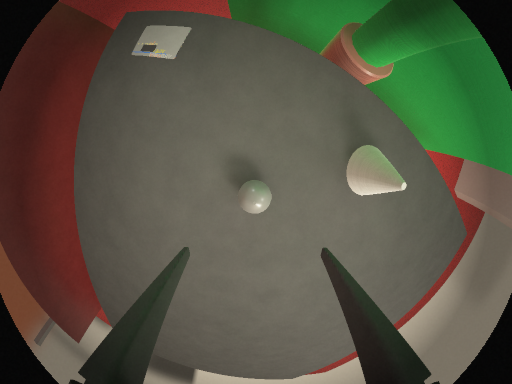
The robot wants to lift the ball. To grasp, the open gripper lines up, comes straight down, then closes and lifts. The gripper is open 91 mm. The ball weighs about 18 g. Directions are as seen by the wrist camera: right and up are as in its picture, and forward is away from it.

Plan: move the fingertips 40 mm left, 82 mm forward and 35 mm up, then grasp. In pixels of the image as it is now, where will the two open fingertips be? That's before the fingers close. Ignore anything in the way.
(183, 197) and (260, 198)

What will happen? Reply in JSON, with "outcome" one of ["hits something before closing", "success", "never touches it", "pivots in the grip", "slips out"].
{"outcome": "hits something before closing"}

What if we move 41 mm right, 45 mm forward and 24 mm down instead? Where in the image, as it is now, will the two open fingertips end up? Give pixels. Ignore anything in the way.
(250, 260) and (339, 255)

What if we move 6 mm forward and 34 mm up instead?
(190, 201) and (320, 201)

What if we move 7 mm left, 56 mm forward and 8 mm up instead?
(203, 224) and (294, 225)

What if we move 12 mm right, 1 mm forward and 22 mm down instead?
(207, 280) and (332, 277)
